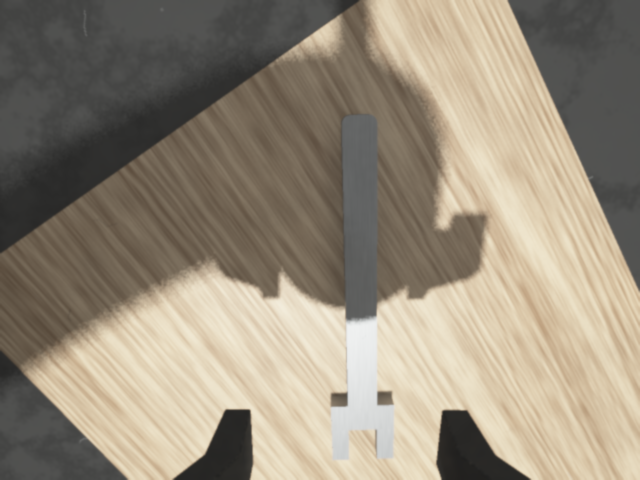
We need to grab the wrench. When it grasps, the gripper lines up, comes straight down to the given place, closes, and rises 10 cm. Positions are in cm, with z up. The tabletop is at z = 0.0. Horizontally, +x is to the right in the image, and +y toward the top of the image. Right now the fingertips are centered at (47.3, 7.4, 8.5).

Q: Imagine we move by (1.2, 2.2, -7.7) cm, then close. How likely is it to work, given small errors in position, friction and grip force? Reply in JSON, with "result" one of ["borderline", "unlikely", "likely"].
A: {"result": "borderline"}

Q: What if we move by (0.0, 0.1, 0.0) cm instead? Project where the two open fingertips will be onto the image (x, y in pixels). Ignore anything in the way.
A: (252, 434) and (438, 435)

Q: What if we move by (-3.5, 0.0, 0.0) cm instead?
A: (150, 437) and (336, 438)
